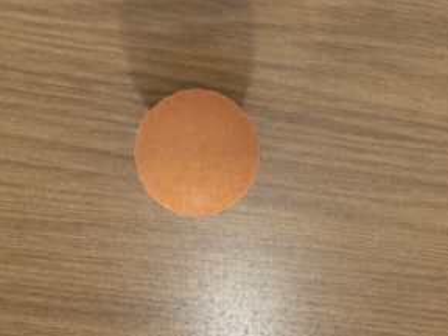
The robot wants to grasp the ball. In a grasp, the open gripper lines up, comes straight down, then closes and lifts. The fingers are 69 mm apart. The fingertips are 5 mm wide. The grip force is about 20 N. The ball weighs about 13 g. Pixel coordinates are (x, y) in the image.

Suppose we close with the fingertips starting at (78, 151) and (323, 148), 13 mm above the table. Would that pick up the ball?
Yes.
